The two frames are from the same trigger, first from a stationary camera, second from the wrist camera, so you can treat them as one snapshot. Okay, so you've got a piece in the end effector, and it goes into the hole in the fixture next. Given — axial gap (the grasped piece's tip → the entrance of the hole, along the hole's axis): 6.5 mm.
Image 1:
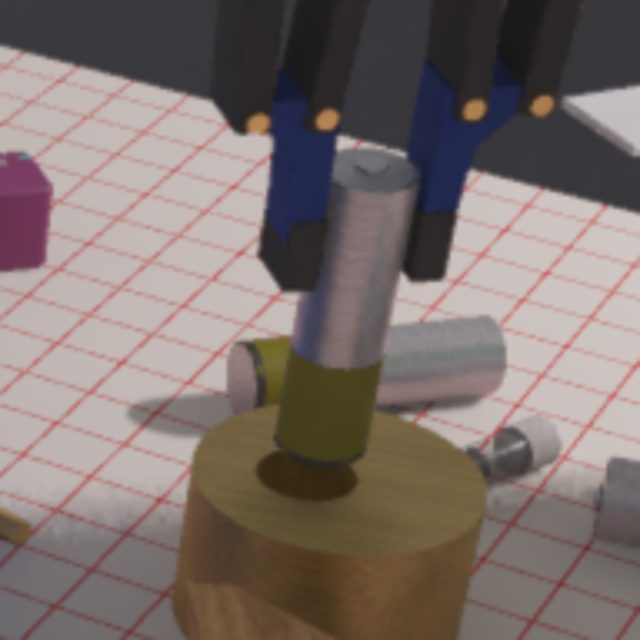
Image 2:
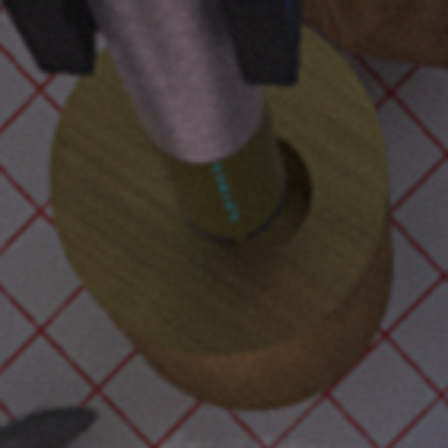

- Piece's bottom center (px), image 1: (319, 443)
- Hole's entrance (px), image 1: (306, 474)
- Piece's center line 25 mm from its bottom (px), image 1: (337, 349)
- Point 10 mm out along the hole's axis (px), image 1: (312, 437)
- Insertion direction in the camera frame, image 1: [-0.02, 0.80, 0.60]
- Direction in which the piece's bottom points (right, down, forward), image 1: [-0.02, 0.77, 0.63]
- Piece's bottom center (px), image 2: (230, 186)
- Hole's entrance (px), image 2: (253, 191)
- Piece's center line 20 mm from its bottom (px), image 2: (208, 121)
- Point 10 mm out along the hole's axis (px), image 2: (244, 164)
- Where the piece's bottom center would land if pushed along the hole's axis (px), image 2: (237, 203)
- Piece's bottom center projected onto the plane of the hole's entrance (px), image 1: (315, 468)
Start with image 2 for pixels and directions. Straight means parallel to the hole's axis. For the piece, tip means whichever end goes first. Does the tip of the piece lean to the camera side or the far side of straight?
It leans to the camera side, by 1.8°.
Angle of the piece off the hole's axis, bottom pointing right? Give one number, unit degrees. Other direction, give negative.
-1.2
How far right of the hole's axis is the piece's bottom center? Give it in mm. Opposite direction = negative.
-3.8
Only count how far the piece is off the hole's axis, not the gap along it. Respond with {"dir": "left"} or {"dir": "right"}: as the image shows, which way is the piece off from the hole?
{"dir": "left"}
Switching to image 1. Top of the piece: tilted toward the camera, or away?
Toward
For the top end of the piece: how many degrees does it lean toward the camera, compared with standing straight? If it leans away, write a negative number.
+2.1°
